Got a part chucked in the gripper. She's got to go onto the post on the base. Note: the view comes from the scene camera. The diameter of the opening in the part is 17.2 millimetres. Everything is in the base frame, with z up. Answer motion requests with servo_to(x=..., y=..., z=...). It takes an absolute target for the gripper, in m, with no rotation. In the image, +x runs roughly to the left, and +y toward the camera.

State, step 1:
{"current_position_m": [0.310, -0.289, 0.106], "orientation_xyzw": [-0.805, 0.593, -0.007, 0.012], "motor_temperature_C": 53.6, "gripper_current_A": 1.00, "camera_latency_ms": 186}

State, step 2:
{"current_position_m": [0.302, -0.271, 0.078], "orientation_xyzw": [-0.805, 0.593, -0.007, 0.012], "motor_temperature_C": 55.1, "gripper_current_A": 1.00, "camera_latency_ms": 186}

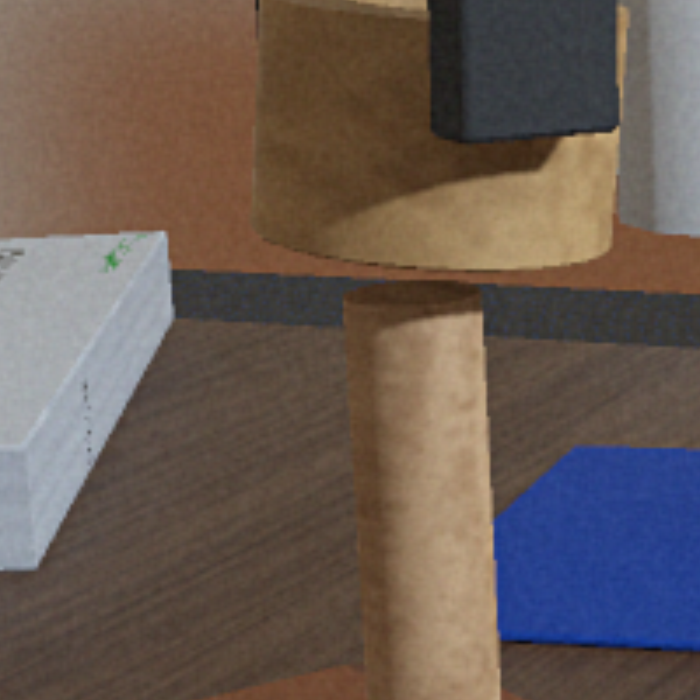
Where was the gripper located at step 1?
[0.310, -0.289, 0.106]
